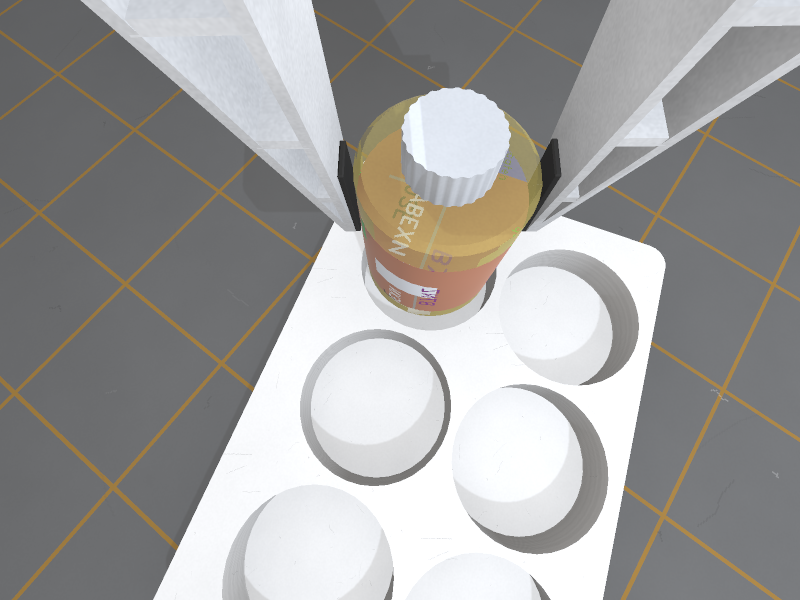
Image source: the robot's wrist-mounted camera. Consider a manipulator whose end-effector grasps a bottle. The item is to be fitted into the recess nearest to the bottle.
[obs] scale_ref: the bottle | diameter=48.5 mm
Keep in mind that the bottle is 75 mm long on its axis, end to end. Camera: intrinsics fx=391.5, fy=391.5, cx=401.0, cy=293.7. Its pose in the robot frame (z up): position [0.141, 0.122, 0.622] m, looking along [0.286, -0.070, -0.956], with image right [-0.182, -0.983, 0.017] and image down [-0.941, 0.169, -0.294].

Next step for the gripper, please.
It's lined up and straight, so push it straight in.

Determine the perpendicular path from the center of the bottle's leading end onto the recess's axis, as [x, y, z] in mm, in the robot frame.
[-2.2, 0.1, 0.0]

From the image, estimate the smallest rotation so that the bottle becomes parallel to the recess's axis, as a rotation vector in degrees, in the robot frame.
[0, 0, 0]

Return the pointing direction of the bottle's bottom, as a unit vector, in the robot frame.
[0.00, 0.00, -1.00]

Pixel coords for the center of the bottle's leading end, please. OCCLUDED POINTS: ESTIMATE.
[428, 258]

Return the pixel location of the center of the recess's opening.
[429, 264]

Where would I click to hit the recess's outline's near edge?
[414, 328]

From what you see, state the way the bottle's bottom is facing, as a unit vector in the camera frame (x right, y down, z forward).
[-0.02, 0.29, 0.96]

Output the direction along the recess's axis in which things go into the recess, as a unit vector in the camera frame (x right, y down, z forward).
[-0.02, 0.29, 0.96]

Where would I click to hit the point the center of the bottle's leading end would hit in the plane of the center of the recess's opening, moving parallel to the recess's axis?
[428, 259]
